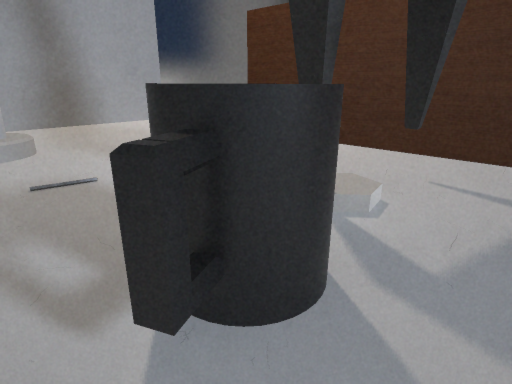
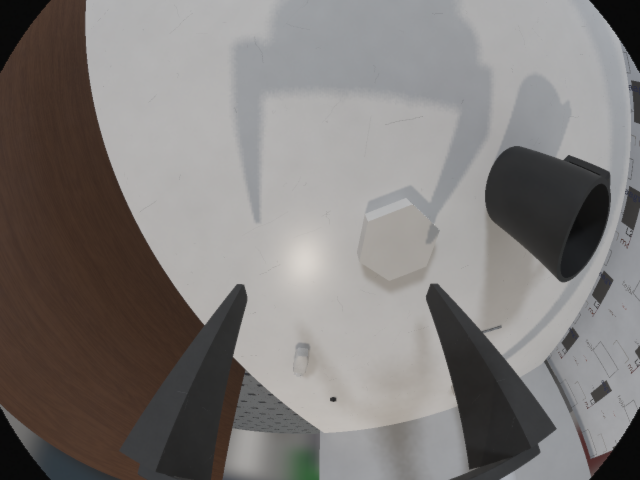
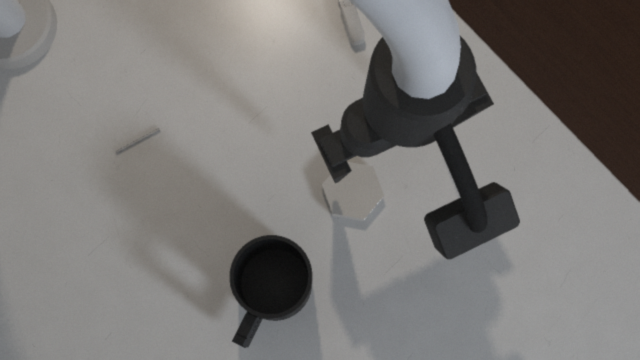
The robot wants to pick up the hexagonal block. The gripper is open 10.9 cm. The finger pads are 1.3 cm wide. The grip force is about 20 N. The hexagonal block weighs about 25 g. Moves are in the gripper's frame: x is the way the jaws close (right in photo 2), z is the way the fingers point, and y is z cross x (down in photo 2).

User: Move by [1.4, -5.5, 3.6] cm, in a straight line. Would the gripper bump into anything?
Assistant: No

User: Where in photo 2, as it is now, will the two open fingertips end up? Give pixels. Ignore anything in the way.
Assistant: [270, 179] and [443, 185]

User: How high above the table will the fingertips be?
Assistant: 0.5 cm
